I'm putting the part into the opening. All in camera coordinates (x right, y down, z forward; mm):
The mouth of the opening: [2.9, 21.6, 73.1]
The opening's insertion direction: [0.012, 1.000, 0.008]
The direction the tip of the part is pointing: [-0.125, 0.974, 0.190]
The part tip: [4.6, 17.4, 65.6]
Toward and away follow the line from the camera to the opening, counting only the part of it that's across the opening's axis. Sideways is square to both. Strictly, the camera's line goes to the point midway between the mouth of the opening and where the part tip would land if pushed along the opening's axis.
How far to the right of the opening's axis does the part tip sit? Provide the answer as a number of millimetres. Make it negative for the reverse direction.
2.1
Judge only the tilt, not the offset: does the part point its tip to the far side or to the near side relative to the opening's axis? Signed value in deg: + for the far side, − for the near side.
10
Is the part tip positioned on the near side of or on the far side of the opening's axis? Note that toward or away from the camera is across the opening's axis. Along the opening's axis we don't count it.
Near side
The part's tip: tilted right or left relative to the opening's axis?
Left
